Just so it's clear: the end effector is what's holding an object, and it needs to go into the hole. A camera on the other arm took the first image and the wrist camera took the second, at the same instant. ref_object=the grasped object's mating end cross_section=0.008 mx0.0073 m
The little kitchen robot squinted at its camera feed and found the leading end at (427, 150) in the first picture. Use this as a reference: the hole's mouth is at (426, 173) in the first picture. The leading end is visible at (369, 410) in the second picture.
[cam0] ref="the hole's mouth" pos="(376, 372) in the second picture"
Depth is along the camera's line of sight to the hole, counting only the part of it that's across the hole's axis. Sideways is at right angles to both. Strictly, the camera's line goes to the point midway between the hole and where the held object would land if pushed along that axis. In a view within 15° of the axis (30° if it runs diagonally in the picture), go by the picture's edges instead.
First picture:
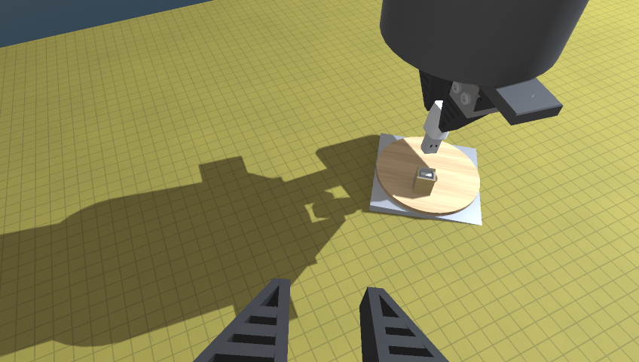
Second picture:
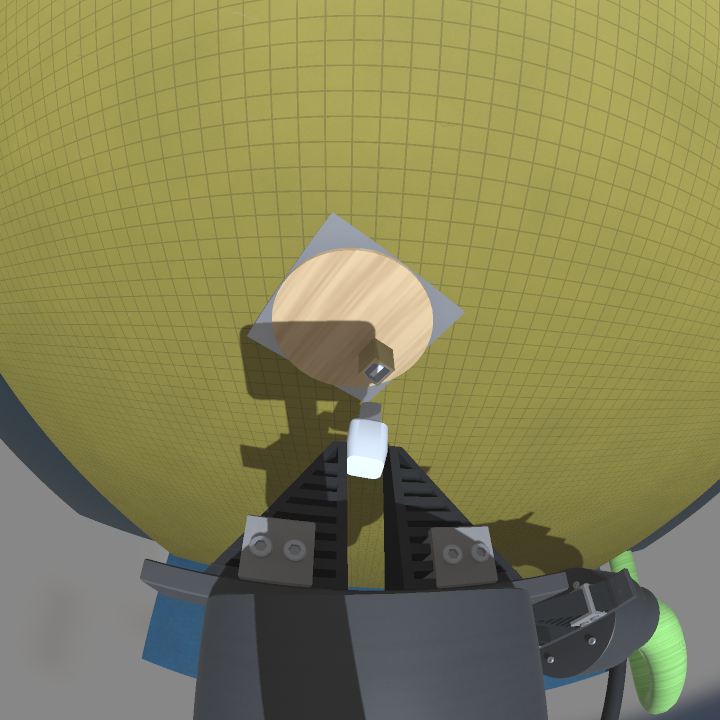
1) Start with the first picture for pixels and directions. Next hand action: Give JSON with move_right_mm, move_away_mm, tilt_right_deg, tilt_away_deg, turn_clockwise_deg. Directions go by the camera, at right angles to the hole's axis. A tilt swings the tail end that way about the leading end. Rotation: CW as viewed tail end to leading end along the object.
{"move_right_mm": 3.9, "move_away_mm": 0.2, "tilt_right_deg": -3, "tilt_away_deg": -9, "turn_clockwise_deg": 27}
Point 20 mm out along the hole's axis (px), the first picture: (434, 150)
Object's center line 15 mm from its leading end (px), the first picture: (436, 128)
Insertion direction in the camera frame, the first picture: [-0.05, 0.66, 0.75]
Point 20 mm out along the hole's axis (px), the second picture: (377, 407)
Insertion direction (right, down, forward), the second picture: [0.01, -0.62, 0.79]
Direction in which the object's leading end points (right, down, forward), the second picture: [0.08, -0.48, 0.87]
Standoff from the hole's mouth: 18.6 mm
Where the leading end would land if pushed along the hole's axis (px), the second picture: (369, 377)
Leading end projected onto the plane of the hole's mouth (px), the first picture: (420, 171)
